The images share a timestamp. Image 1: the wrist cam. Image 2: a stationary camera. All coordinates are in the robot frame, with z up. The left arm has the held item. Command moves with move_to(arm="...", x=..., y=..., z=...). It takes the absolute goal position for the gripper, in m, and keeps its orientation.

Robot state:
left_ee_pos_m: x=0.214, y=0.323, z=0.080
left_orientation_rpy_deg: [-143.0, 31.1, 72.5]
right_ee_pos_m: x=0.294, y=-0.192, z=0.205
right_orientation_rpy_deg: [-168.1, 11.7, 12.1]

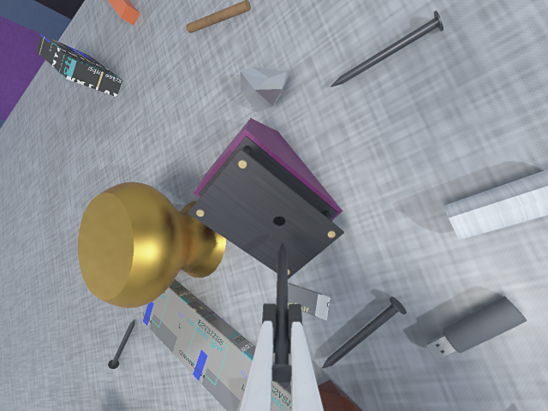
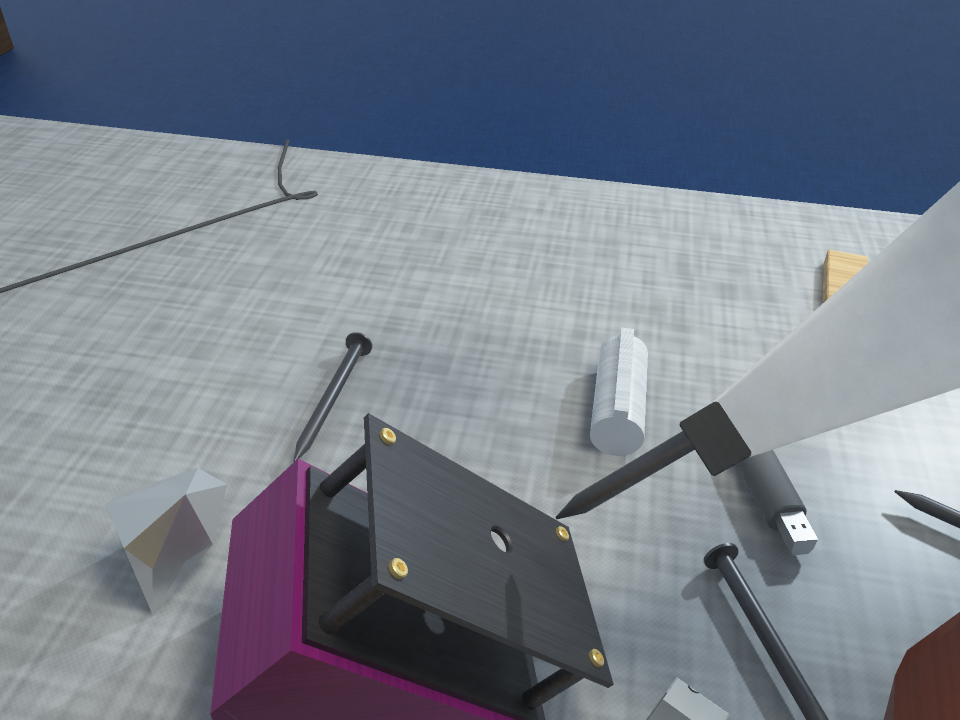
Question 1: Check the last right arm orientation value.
[-168.1, 11.7, 12.1]

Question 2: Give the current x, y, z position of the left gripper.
x=0.214, y=0.323, z=0.080

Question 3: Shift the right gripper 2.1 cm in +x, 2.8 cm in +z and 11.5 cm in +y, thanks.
move_to(arm="right", x=0.315, y=-0.077, z=0.233)
